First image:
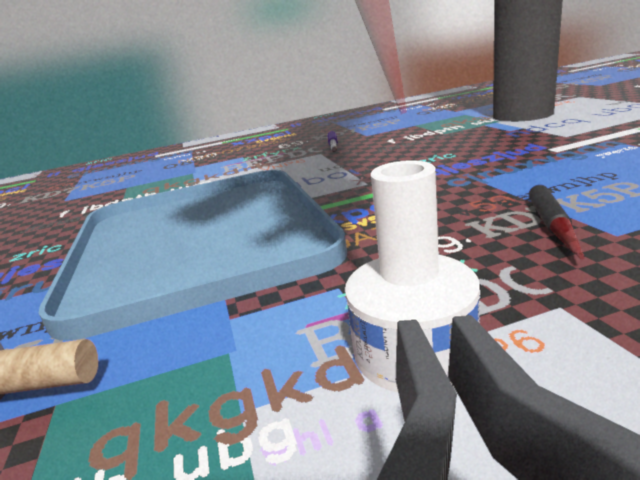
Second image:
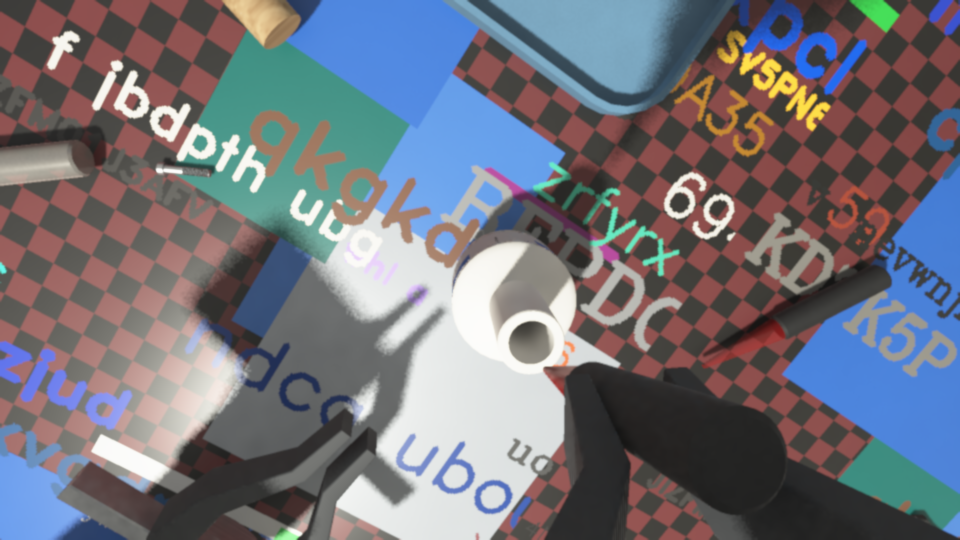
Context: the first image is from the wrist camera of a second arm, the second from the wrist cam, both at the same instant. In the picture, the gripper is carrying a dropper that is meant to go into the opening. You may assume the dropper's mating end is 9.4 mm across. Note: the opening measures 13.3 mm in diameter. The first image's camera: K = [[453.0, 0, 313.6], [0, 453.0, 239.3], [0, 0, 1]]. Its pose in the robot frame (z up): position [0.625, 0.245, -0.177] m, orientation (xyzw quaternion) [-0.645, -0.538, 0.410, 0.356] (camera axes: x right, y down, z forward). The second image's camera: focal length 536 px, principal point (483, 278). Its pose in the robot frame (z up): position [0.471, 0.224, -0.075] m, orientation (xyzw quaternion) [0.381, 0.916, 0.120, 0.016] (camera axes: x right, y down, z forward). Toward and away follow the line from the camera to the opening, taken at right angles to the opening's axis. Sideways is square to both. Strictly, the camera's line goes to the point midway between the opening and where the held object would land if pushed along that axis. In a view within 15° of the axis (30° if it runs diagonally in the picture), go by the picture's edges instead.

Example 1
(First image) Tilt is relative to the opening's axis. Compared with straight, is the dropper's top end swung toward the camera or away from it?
The top end is swung away from the camera.
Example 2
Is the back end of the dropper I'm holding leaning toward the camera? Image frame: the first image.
No.
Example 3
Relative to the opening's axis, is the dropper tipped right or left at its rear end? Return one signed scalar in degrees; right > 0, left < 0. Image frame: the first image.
-11.8
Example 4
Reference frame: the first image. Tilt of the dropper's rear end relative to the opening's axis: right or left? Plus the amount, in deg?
11.8 degrees left
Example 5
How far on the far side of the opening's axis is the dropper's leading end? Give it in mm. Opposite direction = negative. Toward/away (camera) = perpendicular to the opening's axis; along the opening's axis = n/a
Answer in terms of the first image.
+0.5
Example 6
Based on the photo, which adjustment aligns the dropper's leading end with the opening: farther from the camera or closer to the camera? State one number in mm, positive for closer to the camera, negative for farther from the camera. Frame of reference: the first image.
+0.5
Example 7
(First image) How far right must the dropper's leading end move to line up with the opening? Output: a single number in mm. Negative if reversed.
-1.5
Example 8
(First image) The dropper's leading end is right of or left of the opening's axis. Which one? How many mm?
1.5 mm right
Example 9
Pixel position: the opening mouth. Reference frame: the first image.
(402, 169)
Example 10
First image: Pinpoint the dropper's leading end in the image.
(403, 113)
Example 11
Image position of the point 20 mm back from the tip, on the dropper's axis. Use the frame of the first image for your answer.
(384, 43)
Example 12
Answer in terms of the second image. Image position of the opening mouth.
(531, 342)
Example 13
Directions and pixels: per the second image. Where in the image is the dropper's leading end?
(546, 369)
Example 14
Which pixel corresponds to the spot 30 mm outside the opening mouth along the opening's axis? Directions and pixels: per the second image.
(550, 388)
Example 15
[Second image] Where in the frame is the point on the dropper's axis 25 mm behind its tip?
(575, 383)
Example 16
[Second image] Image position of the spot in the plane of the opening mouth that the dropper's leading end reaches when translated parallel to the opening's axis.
(535, 346)
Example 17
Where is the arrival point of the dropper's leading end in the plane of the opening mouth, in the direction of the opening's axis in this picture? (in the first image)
(407, 168)
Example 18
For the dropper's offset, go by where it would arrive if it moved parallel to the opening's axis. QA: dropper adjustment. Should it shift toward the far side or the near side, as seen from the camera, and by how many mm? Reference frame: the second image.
Near side, 1.4 mm
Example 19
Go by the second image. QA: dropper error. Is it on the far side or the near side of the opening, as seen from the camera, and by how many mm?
Far side, 1.4 mm
